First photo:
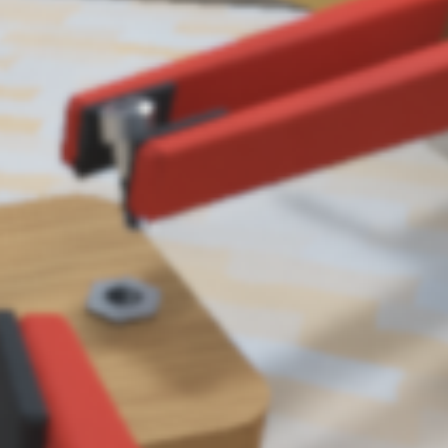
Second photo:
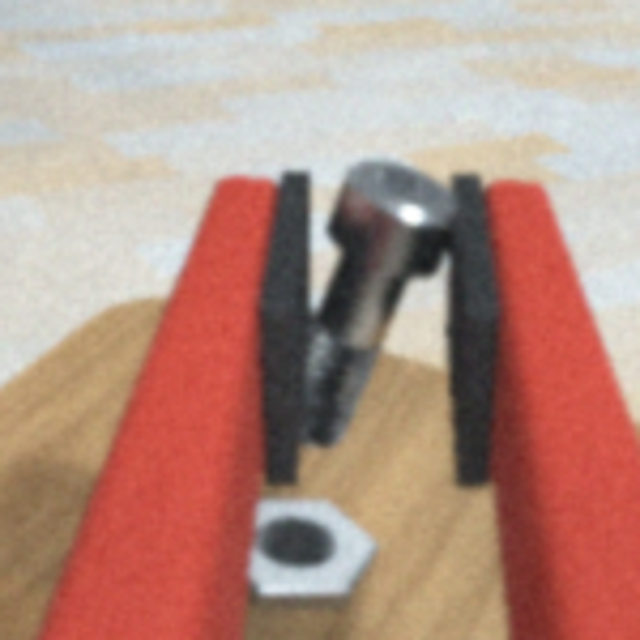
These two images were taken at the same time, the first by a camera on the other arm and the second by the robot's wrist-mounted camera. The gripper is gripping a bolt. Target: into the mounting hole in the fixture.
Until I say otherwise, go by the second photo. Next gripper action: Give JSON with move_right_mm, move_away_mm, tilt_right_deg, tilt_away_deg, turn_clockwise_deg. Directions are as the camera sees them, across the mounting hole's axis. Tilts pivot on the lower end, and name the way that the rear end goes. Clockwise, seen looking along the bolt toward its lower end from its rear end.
{"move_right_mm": 0.0, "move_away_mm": 3.1, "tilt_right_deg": -13, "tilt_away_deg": 0, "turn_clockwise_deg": 0}
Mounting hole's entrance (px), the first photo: [123, 296]
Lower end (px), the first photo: [139, 226]
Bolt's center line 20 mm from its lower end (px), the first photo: [127, 120]
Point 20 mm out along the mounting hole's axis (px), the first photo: [128, 202]
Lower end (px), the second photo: [308, 428]
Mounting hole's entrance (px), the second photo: [296, 542]
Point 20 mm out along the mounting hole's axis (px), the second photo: [317, 346]
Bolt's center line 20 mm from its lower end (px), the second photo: [395, 216]
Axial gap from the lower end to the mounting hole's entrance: 14.0 mm
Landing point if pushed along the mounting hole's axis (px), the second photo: [294, 563]
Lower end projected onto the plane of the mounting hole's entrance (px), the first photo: [135, 290]
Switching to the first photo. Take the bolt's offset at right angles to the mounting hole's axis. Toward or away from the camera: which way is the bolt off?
Away from the camera
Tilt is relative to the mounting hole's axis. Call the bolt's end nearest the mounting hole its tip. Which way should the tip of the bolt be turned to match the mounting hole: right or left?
Left
